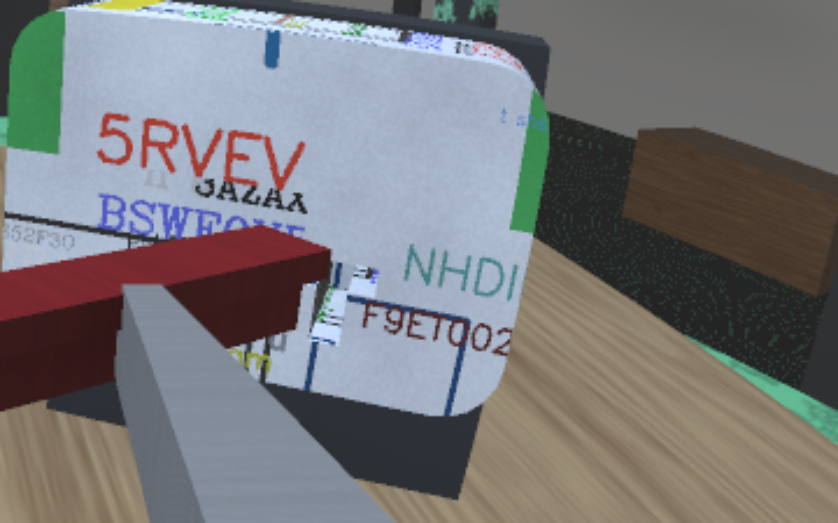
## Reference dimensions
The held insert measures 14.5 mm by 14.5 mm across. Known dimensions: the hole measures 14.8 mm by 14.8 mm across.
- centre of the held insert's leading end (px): [292, 280]
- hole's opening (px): [329, 303]
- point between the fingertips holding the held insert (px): [8, 329]
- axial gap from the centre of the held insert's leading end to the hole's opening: 12.1 mm
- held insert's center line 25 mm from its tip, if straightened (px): [262, 338]
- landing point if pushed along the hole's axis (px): [303, 257]
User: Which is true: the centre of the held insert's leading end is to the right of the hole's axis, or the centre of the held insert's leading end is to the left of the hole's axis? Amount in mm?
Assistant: 7.2 mm left
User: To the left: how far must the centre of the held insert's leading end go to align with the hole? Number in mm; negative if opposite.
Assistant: -7.2
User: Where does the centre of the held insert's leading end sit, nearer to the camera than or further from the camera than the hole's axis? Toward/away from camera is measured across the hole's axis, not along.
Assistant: nearer
